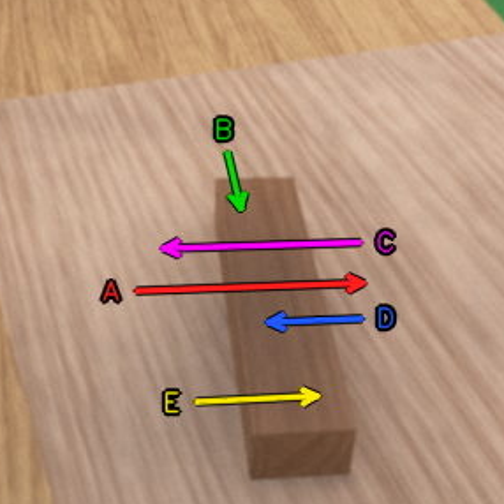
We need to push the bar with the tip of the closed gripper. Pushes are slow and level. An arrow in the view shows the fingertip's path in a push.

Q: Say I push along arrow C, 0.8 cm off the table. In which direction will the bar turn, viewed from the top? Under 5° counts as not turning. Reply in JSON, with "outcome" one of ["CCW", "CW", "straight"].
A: {"outcome": "CCW"}
